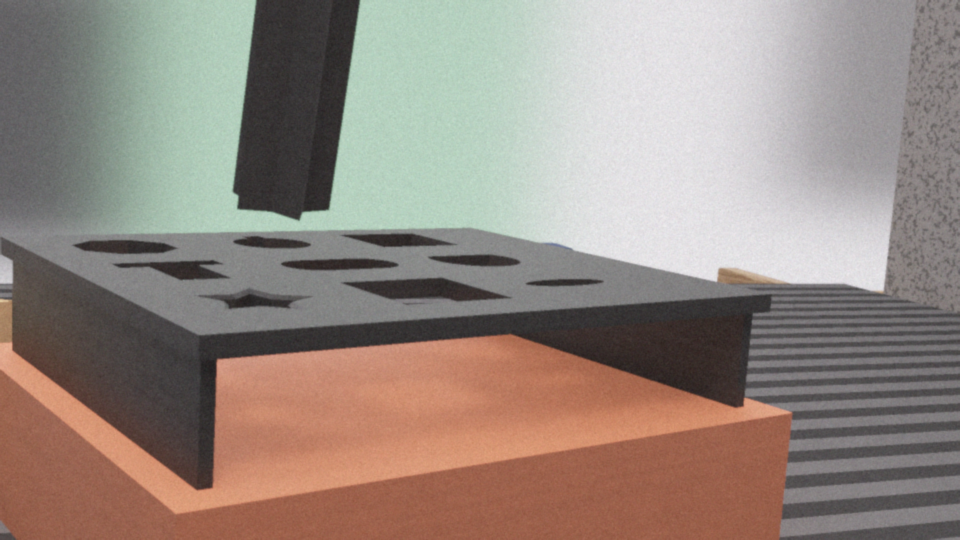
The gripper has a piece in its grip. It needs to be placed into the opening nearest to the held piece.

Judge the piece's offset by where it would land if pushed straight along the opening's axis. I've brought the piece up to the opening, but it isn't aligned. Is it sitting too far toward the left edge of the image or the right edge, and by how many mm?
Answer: The right edge, 3 mm
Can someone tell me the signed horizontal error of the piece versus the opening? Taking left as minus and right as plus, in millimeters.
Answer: +3 mm
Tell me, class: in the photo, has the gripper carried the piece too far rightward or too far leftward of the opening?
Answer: It has carried it too far rightward.
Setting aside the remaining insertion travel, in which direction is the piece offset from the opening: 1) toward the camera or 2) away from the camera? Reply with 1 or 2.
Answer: 2
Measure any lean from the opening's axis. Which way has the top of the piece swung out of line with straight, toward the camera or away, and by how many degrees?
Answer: Toward the camera, 9.5°
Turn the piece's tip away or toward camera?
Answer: toward
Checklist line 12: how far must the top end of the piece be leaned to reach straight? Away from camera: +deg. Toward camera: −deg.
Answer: 9.5°
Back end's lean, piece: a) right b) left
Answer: a
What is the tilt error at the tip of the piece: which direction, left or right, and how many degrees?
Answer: Left, 5.1°
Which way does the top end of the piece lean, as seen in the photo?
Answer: Right
